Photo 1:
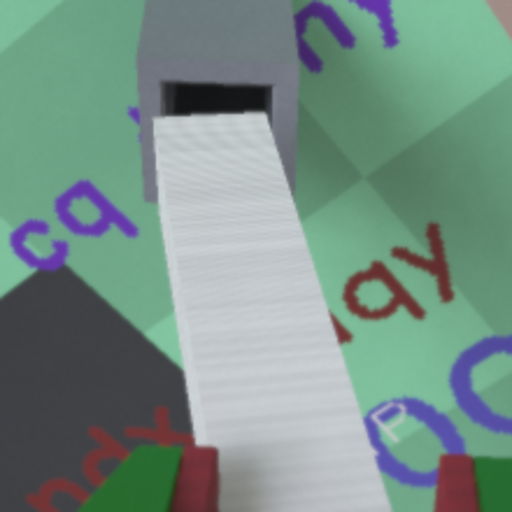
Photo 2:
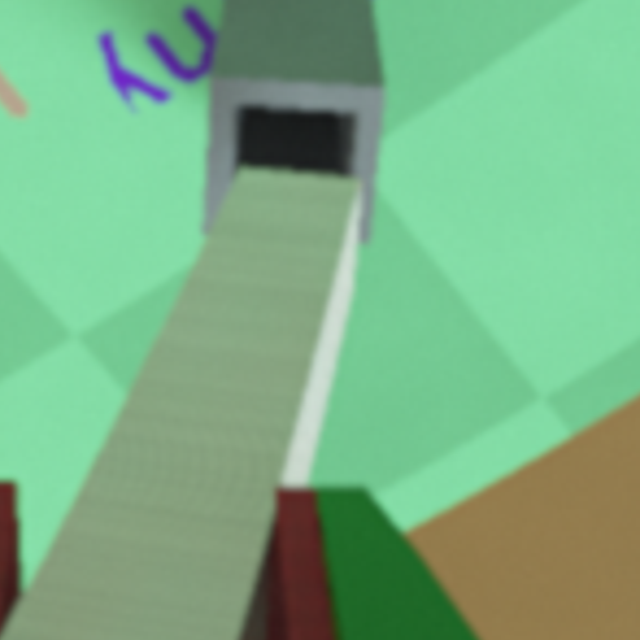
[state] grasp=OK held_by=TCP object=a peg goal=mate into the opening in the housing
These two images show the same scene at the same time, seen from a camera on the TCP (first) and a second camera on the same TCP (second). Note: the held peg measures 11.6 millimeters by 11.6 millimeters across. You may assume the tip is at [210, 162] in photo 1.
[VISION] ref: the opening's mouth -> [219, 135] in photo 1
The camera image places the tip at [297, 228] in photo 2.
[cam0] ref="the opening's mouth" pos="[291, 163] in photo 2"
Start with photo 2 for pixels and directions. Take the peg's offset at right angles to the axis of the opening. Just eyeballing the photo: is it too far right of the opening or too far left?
It's too far right.

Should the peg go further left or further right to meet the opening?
left

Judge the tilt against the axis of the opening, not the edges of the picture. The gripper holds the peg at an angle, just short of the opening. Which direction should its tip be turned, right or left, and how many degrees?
Left, 7 degrees

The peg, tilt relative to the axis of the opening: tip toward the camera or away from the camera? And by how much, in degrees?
away, 4°

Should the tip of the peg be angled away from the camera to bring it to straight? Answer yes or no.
no

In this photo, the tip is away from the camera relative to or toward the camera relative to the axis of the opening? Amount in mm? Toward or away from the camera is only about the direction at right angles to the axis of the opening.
away, 2.0 mm

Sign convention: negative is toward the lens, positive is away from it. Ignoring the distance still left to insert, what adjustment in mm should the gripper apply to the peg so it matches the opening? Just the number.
-2.0
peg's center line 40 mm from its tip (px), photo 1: [267, 408]
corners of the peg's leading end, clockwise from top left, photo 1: [152, 115], [264, 110], [264, 205], [159, 211]
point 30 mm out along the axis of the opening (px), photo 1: [217, 272]
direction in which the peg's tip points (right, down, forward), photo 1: [-0.24, -0.65, 0.72]
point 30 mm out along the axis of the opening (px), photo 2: [287, 308]
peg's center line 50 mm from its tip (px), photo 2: [194, 518]
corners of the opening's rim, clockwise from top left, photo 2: [236, 105], [355, 112], [345, 219], [229, 211]
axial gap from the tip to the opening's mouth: 10.8 mm
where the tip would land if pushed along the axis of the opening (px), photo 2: [298, 181]
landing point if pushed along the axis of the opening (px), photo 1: [212, 119]

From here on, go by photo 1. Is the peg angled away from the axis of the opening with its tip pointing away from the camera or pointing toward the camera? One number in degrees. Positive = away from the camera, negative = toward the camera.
-3
